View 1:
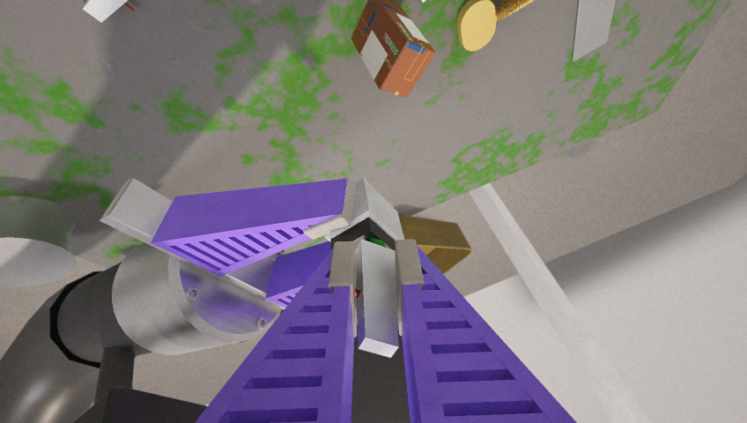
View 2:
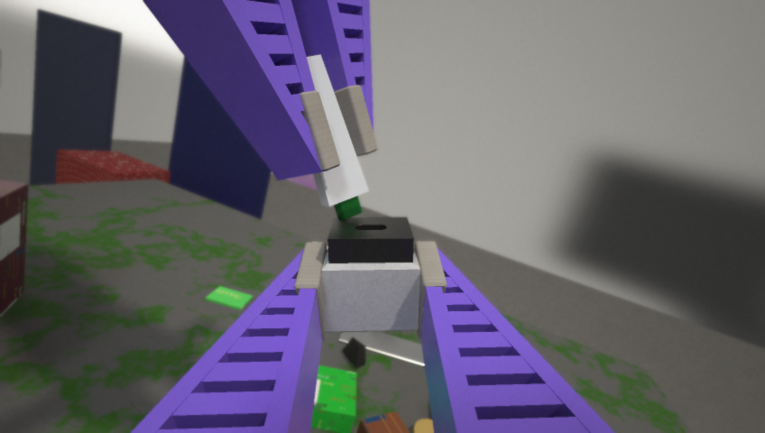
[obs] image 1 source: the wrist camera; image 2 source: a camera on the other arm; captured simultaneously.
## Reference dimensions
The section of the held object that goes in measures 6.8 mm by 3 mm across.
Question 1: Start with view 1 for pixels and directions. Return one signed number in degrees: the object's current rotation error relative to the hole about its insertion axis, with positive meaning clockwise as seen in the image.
-30
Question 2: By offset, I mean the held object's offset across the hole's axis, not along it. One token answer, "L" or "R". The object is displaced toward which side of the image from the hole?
R
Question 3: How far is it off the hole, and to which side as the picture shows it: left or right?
2.7 mm to the right
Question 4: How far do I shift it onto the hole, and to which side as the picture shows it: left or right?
2.7 mm to the left
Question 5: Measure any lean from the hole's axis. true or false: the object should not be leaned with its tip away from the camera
true
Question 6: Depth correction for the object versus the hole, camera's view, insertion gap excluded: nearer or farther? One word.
farther
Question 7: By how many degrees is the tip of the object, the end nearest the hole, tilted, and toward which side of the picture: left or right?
5° to the right
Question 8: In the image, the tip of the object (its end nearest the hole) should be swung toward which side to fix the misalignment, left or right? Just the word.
left
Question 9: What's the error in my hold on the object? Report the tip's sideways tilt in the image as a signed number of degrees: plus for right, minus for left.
5°
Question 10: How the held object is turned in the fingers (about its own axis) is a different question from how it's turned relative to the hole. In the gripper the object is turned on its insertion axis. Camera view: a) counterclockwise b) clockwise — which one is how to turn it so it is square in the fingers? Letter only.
a
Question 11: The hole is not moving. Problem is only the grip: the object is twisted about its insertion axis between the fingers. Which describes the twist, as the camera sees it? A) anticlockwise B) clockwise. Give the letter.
B
